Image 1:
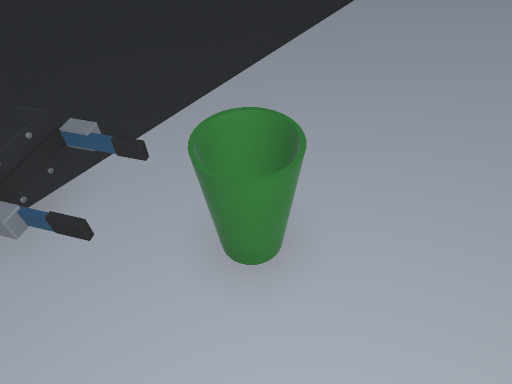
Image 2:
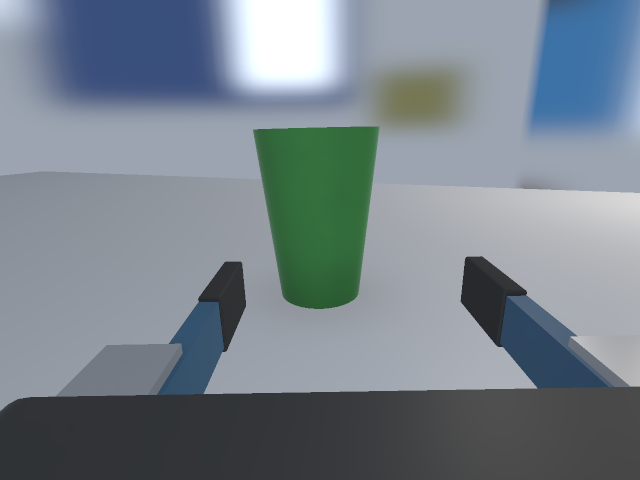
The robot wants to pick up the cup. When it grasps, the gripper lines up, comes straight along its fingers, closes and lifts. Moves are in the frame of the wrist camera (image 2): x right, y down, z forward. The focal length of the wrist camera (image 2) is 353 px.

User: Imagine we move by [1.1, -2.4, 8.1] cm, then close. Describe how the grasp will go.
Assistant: A finger hits the cup on the way in.

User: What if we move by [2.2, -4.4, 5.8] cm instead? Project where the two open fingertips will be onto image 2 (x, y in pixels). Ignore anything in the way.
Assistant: [312, 185] and [460, 182]

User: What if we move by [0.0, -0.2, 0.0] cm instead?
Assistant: [244, 278] and [462, 273]

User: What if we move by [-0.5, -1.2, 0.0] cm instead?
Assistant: [231, 250] and [448, 246]

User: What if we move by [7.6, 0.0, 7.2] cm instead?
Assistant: [410, 268] and [548, 265]

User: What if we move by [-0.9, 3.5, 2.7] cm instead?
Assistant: [238, 357] and [416, 354]

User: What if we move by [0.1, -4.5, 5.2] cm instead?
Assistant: [269, 181] and [422, 178]

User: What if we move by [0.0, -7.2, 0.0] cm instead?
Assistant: [244, 78] and [462, 72]

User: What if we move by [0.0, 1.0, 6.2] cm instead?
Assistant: [269, 289] and [414, 286]
